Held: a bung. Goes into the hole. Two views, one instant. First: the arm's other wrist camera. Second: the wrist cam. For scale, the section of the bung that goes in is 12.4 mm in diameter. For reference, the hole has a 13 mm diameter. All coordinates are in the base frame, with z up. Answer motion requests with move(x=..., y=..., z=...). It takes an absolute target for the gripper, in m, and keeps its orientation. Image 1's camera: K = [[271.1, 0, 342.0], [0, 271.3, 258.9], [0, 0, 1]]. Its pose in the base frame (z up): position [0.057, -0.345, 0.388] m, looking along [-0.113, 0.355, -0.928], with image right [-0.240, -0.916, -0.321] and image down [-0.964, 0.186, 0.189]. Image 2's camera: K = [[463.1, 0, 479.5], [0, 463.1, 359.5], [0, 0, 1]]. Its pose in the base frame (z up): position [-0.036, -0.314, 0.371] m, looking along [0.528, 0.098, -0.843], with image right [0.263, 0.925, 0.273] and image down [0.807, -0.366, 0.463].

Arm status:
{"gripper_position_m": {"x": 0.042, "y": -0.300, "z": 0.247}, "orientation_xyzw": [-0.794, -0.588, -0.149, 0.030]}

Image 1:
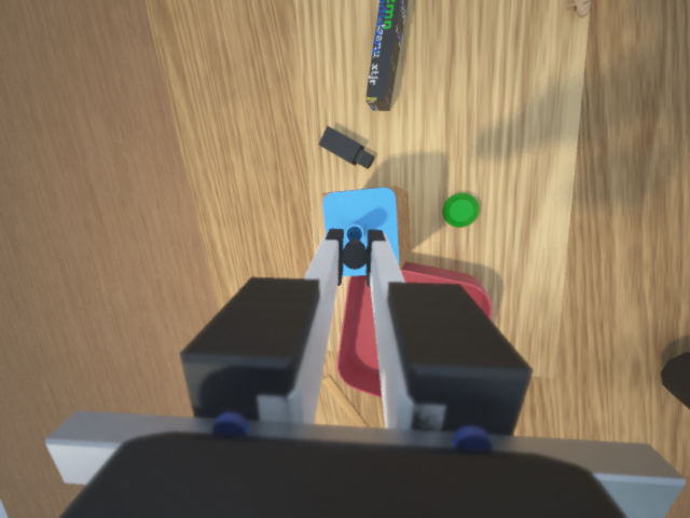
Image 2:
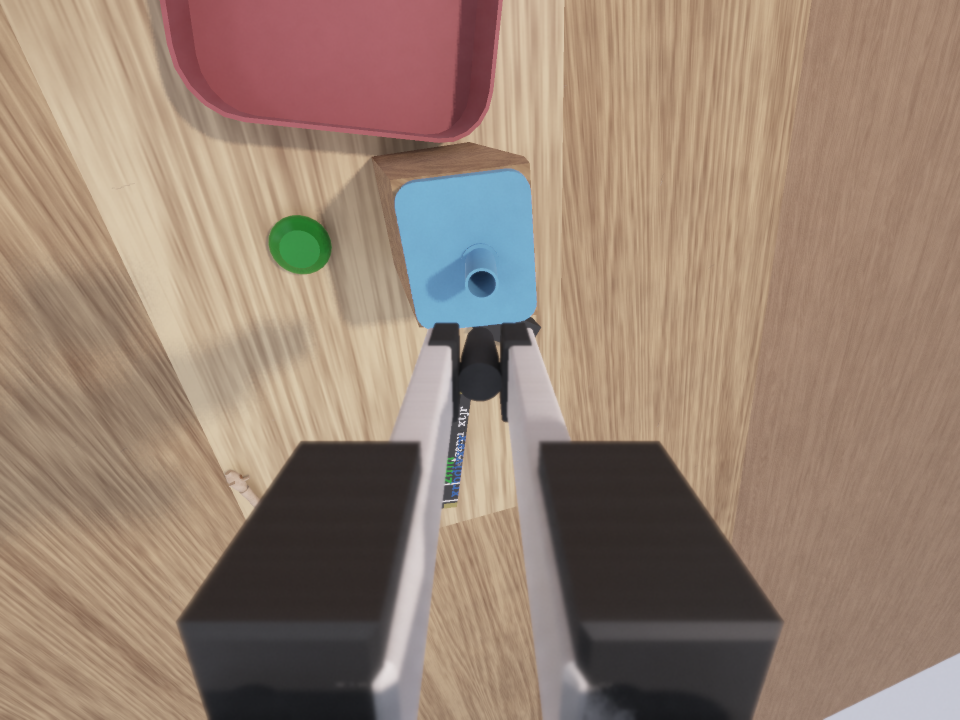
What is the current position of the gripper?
{"x": 0.042, "y": -0.300, "z": 0.247}
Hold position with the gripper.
move(x=0.042, y=-0.300, z=0.247)
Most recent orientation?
[-0.794, -0.588, -0.149, 0.030]
